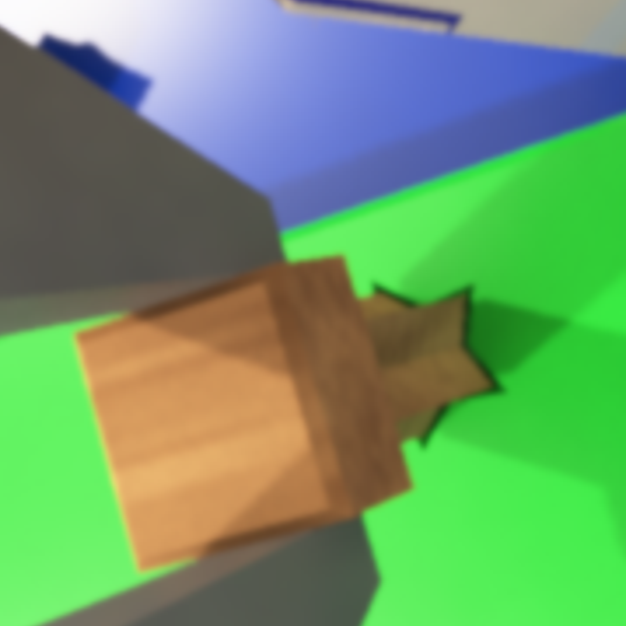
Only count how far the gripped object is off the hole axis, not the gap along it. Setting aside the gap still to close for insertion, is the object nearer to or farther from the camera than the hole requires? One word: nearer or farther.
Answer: nearer

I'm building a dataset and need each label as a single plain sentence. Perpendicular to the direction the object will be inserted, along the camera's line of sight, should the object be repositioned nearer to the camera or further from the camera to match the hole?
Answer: It should be repositioned further from the camera.
